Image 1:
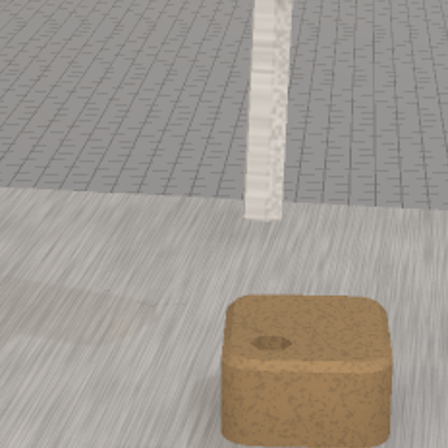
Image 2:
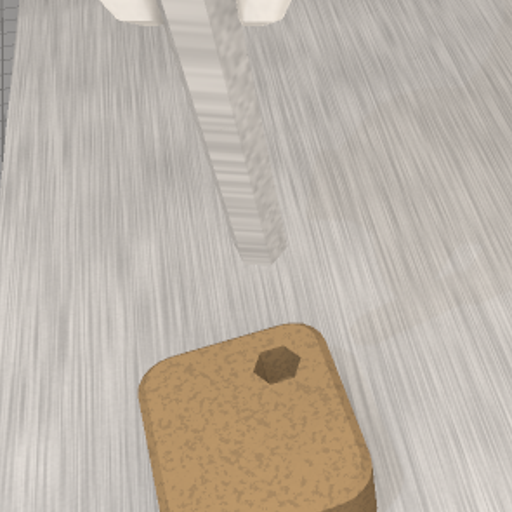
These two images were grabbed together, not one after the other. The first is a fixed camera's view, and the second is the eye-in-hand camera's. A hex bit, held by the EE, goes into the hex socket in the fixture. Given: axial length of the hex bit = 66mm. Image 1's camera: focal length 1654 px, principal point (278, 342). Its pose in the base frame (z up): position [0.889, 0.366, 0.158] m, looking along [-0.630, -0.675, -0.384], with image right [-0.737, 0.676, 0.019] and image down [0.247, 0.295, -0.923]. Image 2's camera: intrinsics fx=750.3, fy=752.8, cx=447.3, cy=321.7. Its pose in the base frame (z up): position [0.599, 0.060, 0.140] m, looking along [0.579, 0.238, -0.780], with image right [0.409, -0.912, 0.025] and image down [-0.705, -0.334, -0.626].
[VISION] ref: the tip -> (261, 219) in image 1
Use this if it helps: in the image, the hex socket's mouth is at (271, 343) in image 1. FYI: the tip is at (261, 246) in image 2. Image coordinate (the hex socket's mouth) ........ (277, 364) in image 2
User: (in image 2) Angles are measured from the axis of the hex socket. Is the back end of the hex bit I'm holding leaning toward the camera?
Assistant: Yes.
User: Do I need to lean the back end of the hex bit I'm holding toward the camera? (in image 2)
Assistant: No.
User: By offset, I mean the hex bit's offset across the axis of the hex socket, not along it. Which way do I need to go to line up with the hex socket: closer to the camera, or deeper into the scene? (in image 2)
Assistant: Closer to the camera.
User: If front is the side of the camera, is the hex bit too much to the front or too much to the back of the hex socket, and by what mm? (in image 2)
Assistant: Too much to the back, 3 mm.
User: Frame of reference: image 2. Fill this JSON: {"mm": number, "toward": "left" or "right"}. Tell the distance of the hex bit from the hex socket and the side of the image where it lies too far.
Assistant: {"mm": 2, "toward": "right"}
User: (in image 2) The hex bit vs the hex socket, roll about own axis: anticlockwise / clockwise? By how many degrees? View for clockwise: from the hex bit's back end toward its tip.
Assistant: 23 deg clockwise
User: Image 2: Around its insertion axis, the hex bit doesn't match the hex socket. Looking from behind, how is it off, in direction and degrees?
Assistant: Clockwise by 23°
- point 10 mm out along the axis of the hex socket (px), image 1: (272, 300)
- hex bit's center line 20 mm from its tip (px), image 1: (266, 123)
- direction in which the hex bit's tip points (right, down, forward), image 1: [-0.05, 0.98, 0.18]
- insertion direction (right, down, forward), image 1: [-0.02, 0.92, 0.38]
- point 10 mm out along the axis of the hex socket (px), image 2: (268, 333)
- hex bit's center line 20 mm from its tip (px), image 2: (241, 171)
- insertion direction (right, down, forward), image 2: [-0.03, 0.63, 0.78]
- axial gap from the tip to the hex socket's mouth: 29 mm
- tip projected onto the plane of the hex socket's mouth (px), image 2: (285, 350)
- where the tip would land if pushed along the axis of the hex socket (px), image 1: (259, 347)
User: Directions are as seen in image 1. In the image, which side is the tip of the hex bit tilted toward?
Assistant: Left
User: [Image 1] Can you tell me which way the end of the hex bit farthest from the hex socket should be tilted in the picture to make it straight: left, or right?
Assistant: Left
